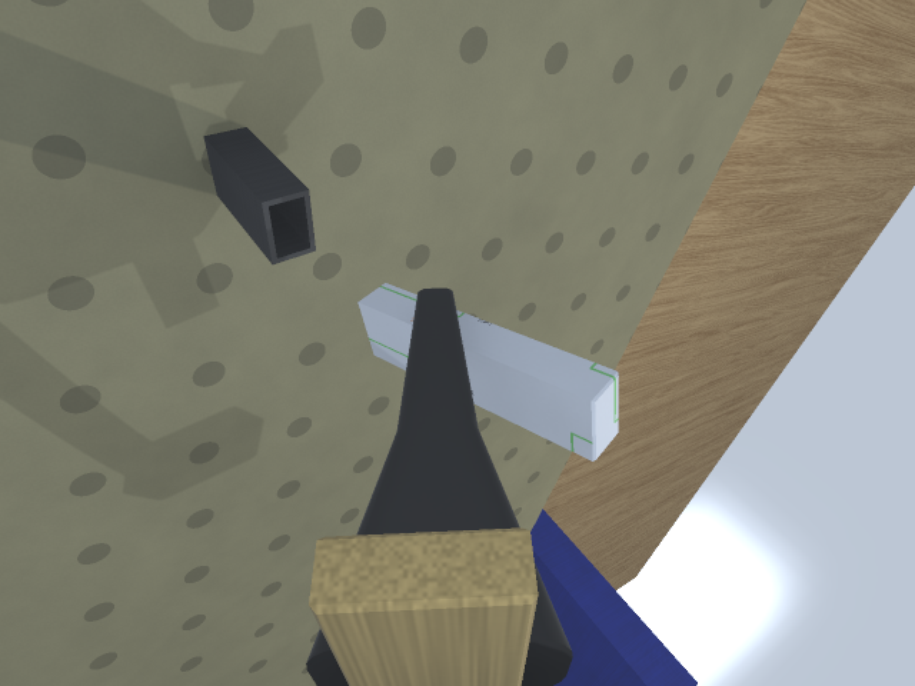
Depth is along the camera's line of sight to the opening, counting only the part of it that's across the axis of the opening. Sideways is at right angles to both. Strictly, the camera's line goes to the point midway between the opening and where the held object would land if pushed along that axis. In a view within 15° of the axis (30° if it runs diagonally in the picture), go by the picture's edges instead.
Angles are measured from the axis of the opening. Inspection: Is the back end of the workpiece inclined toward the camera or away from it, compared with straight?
The back end is inclined 5° toward the camera.
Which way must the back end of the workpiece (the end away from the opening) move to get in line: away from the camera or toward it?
Away from the camera
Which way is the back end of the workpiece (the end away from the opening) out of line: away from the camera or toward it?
Toward it
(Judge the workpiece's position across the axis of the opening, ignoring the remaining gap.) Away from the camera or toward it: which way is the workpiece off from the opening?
toward
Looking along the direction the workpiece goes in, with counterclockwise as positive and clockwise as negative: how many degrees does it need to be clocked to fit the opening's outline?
-6°
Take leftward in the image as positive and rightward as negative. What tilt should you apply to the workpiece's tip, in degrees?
-18°
